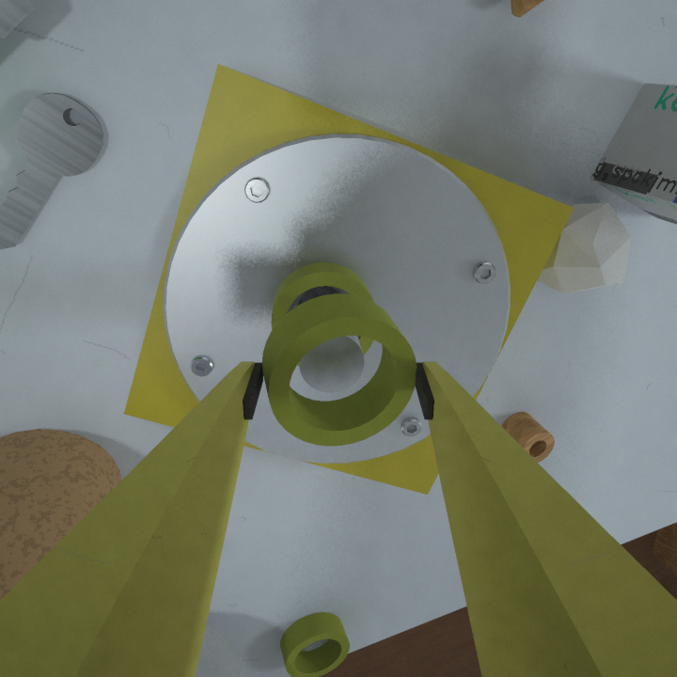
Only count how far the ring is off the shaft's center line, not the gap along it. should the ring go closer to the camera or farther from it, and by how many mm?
farther from the camera, 7 mm
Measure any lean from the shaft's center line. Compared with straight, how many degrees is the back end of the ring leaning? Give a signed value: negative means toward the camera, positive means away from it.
+8°
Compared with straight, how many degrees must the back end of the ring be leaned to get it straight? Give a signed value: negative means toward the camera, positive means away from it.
-8°
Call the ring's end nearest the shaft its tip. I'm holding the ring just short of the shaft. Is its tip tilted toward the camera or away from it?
Toward the camera.
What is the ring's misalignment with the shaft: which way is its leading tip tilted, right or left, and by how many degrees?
Left, 8 degrees
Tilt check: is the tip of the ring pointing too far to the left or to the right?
left
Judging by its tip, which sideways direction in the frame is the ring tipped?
Left
